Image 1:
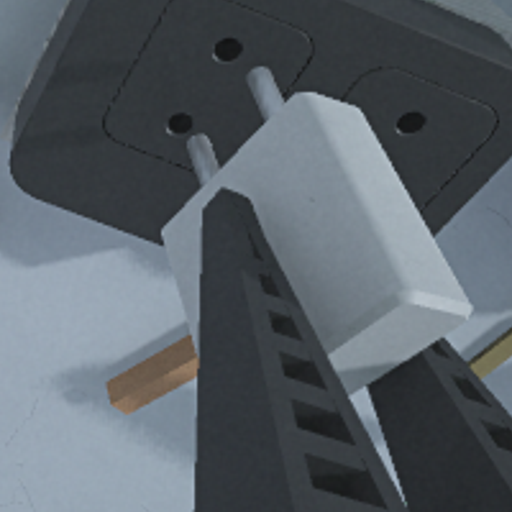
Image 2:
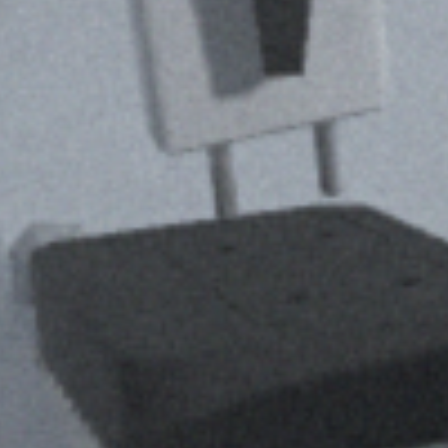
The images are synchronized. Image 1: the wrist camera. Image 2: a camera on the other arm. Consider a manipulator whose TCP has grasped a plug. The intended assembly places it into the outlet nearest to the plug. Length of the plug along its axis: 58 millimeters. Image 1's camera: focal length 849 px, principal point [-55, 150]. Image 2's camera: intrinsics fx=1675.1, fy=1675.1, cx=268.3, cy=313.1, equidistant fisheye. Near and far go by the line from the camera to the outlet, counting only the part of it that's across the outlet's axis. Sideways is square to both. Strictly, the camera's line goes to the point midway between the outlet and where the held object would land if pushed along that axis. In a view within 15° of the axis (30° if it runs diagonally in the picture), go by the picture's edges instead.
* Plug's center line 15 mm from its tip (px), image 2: [270, 128]
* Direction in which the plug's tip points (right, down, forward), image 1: [-0.06, -0.73, 0.68]
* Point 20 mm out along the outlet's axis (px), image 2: [262, 132]
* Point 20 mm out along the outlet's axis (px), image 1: [214, 144]
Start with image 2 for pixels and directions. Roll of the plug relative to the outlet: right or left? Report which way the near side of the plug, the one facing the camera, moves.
Left
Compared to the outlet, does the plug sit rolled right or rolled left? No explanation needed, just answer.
Left
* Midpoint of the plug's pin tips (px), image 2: [280, 204]
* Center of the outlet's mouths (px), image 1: [203, 89]
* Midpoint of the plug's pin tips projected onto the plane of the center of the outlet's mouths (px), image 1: [221, 89]
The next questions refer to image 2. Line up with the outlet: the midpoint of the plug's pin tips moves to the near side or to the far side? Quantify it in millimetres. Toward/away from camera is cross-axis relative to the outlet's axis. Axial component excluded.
2.6 mm to the far side
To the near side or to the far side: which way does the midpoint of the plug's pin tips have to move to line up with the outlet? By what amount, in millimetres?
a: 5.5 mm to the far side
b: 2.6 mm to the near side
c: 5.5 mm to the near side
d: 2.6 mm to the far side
d
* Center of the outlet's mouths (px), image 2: [270, 243]
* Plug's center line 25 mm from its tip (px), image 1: [266, 207]
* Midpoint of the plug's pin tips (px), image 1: [225, 108]
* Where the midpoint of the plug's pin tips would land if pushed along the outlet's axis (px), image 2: [283, 245]
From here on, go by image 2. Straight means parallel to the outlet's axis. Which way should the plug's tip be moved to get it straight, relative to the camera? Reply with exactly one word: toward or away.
toward
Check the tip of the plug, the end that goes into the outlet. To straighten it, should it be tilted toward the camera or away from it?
Toward the camera
